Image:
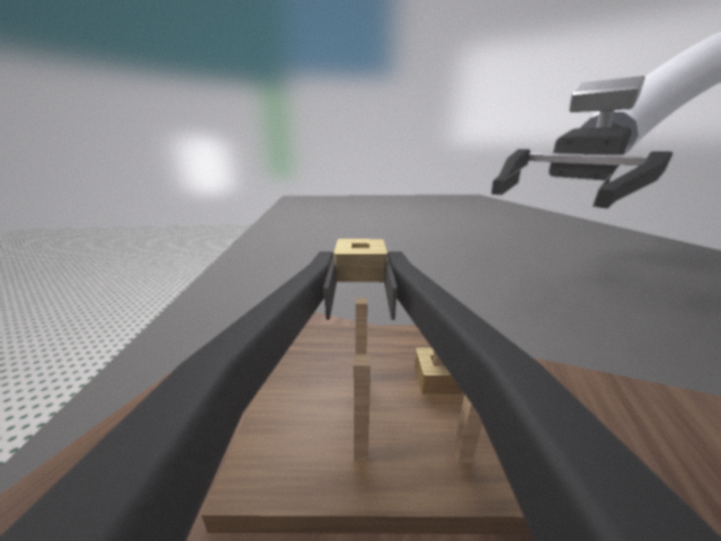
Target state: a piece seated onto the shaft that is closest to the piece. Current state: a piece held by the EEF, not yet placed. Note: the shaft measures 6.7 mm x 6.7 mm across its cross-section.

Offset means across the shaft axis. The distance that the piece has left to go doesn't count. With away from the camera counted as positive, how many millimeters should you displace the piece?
3.7 mm
